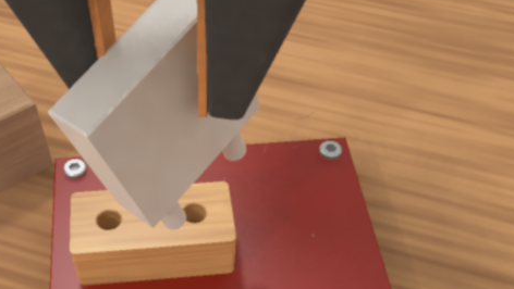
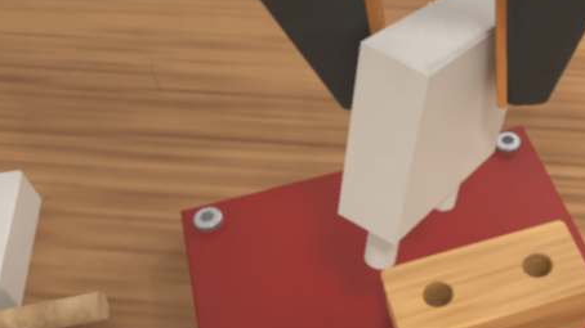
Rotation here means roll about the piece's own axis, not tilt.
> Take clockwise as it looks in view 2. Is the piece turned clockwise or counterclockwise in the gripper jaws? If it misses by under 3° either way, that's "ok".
clockwise
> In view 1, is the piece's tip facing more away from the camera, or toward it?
away
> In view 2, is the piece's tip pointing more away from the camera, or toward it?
away
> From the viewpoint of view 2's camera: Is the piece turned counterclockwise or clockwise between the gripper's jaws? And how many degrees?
clockwise, 30°
